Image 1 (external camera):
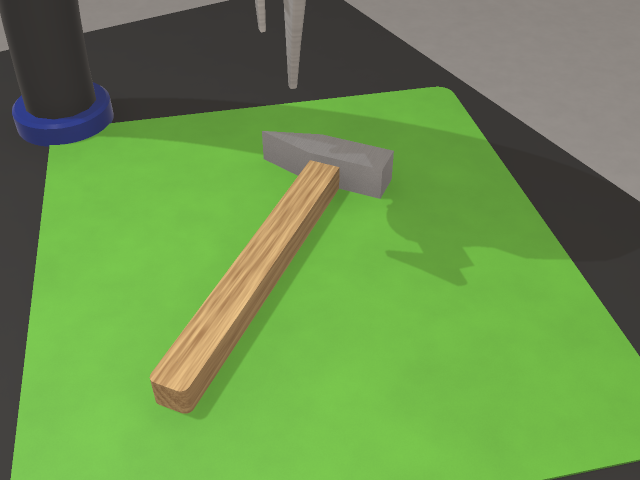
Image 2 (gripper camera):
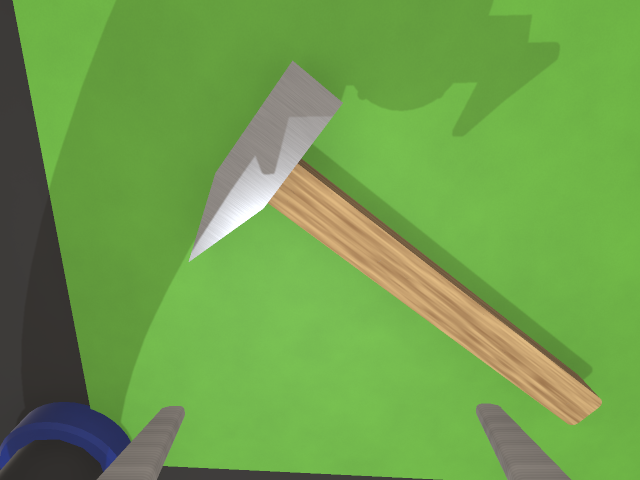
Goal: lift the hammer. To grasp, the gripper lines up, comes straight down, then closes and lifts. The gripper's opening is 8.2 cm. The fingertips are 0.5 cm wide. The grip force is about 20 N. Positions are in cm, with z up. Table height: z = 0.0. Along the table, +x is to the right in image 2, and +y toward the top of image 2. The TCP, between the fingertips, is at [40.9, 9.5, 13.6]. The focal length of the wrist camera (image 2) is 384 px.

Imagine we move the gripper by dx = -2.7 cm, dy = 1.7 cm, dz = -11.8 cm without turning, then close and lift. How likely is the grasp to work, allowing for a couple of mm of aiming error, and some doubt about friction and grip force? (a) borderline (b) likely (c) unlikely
c

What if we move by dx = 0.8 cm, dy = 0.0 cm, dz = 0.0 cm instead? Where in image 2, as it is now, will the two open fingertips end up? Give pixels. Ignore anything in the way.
[211, 411] and [503, 409]

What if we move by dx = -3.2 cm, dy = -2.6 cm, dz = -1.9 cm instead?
[121, 428] and [354, 426]

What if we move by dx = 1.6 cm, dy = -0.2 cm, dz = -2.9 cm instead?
[257, 354] and [490, 351]
